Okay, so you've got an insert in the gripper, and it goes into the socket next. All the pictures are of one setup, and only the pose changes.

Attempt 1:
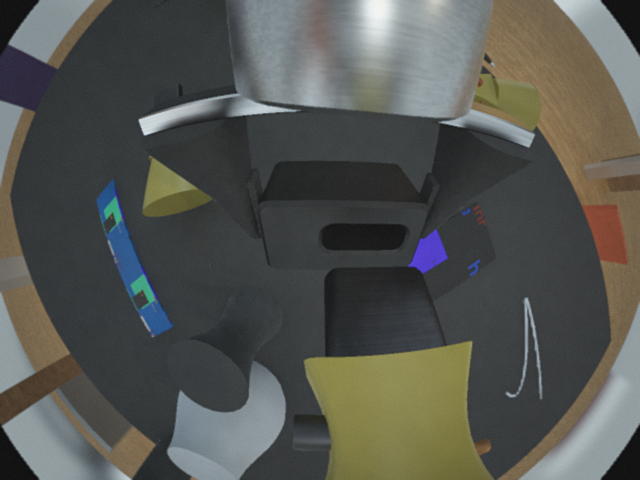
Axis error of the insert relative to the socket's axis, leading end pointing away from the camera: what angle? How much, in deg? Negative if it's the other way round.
0

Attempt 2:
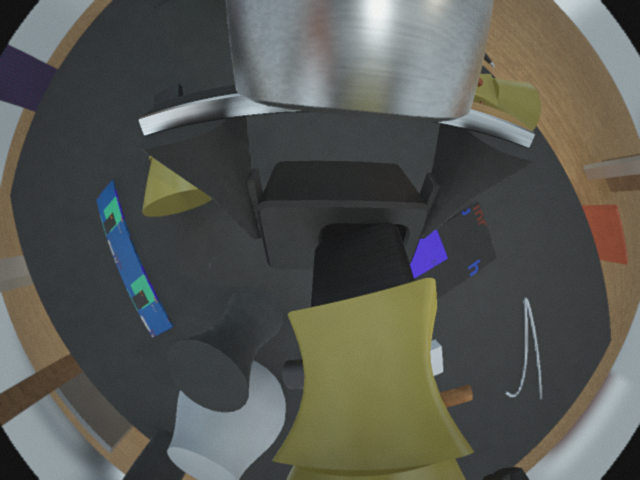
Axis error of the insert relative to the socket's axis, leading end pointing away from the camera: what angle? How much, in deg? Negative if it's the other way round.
-1

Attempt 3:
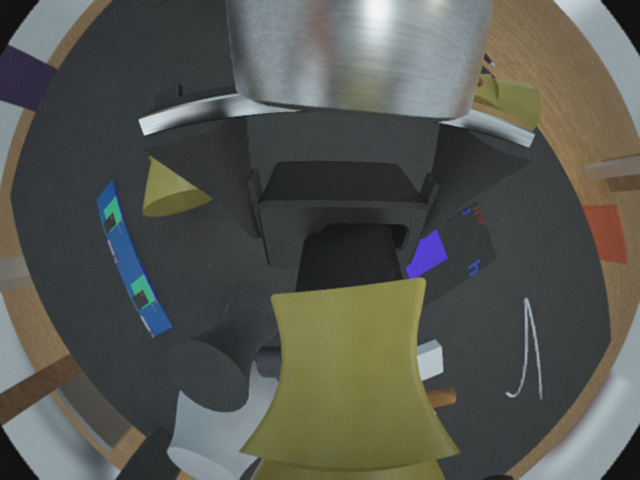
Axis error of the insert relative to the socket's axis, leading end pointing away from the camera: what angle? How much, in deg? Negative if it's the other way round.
2

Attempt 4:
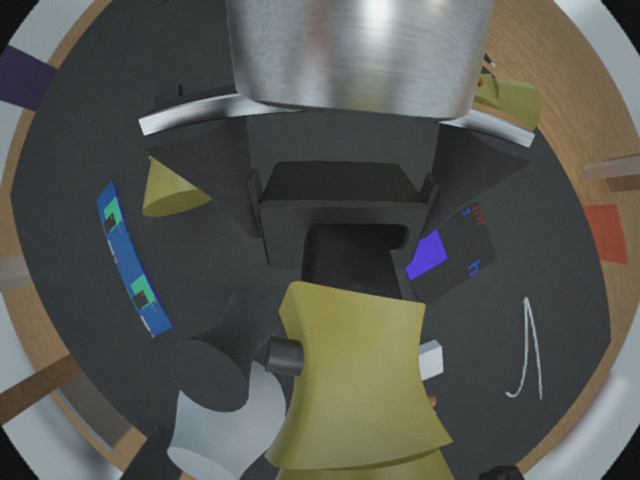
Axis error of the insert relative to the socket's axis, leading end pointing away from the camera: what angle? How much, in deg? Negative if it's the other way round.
-2

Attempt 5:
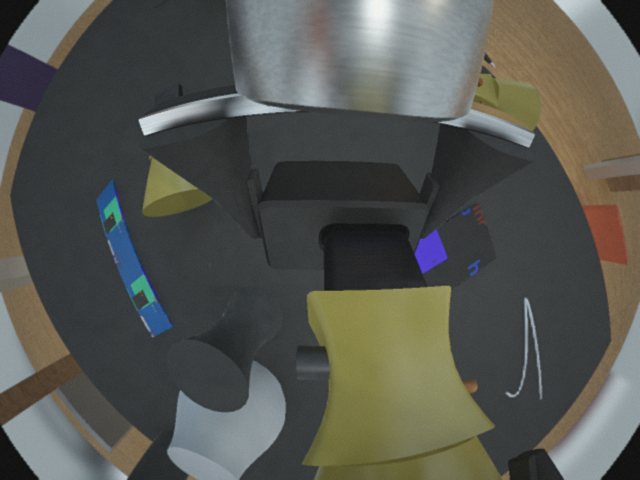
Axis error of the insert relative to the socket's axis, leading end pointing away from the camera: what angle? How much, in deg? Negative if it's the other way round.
0

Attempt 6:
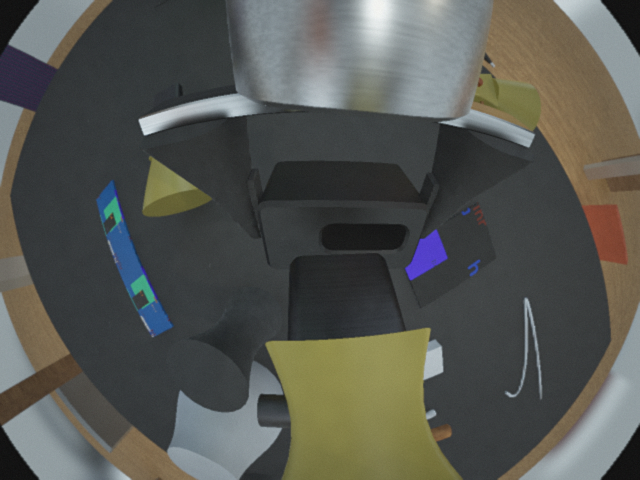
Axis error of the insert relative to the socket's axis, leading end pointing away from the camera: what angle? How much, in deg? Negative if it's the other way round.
-4

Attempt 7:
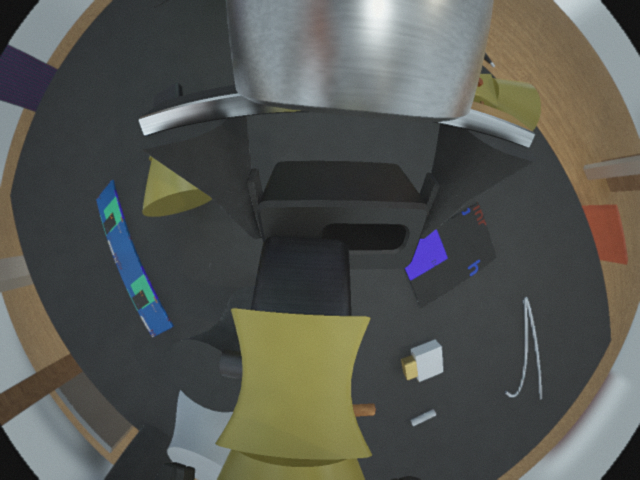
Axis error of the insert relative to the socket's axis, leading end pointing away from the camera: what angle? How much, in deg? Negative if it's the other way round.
-13

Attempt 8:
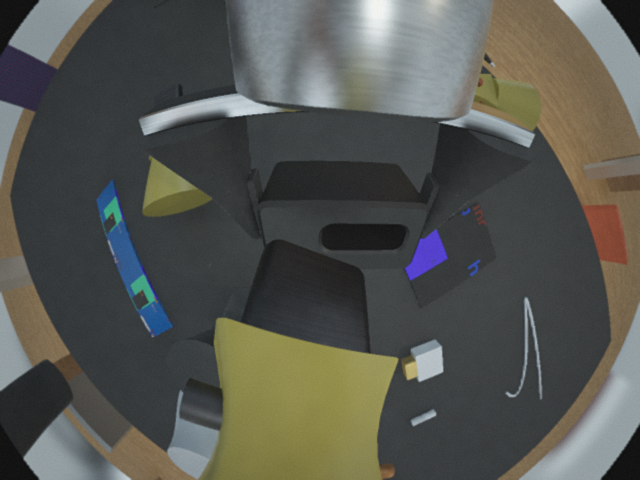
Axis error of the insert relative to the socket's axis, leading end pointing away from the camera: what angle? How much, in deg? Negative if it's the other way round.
1
